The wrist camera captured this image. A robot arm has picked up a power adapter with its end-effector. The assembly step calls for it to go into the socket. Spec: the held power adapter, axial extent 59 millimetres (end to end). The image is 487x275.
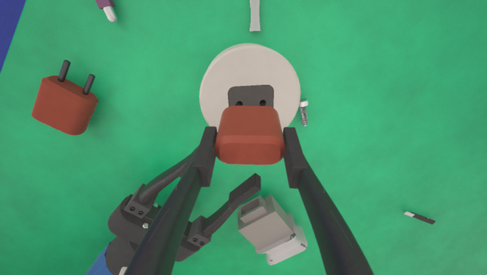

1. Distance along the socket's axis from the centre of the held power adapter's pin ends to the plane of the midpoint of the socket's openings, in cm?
Can't tell exactly at this size: roughly 0.00 to 1.40 cm. A closer look would help.

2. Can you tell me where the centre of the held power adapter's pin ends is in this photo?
x=250, y=105

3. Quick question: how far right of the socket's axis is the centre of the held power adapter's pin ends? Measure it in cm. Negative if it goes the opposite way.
-0.12

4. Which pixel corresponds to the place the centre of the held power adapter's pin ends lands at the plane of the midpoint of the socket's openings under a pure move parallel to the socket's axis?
x=249, y=102

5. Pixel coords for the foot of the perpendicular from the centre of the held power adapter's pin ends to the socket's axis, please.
x=252, y=106

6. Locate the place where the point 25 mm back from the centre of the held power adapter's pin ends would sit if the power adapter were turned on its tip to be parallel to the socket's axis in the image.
x=253, y=116

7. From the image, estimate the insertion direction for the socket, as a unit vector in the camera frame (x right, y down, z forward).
[-0.07, -0.45, 0.89]

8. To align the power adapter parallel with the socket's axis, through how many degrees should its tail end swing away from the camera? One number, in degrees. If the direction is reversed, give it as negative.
-7

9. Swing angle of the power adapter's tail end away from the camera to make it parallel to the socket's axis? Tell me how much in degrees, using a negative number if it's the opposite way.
-7

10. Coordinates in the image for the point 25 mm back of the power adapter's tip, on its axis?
x=249, y=122

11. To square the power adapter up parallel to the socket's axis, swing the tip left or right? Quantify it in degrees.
8° left

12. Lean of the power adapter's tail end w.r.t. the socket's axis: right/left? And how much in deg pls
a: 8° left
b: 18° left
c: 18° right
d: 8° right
a

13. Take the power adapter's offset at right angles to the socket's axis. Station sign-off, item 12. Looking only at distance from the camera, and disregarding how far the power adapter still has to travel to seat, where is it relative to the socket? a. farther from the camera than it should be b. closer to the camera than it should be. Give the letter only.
b

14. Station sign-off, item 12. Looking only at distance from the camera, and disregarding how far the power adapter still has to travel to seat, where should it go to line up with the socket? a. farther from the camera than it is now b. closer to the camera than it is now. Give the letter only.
a

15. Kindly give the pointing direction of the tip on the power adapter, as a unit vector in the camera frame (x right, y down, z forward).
[0.03, -0.58, 0.81]

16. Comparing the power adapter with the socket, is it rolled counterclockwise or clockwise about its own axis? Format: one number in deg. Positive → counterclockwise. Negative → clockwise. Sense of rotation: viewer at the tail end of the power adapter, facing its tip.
-2

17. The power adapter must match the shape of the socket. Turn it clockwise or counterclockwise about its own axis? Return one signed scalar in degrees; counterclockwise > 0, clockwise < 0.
2

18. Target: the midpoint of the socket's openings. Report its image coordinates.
x=251, y=103
